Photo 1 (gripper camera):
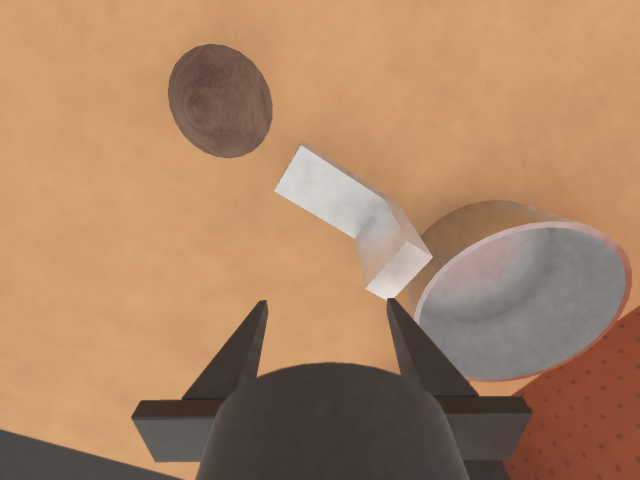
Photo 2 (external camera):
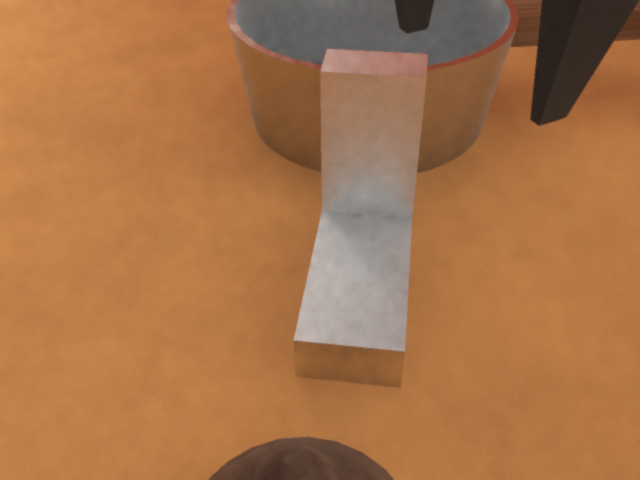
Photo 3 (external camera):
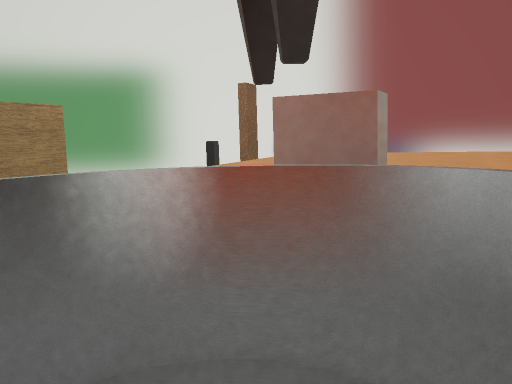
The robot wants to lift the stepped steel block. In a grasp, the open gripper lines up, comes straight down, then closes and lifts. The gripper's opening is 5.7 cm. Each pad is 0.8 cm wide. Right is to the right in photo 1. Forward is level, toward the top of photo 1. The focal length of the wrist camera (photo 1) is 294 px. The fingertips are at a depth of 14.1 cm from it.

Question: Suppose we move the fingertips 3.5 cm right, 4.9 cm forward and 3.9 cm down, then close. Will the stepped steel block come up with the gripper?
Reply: No

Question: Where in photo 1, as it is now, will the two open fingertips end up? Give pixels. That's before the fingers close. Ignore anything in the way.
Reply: (339, 182) and (450, 180)

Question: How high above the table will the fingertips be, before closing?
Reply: 4.4 cm

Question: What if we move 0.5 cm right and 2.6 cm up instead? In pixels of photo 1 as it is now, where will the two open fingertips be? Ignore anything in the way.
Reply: (269, 348) and (411, 346)

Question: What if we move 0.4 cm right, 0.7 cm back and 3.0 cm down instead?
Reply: (283, 280) and (381, 279)

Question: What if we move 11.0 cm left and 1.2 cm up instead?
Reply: (18, 322) and (144, 320)

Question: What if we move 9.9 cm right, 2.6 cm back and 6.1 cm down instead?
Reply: (426, 278) and (508, 276)

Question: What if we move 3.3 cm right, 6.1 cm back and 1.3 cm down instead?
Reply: (332, 370) and (425, 368)

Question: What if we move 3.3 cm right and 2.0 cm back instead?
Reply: (335, 336) and (447, 334)

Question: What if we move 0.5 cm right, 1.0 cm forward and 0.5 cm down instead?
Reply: (278, 283) and (398, 280)

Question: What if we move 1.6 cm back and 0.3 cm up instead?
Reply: (269, 335) and (384, 333)
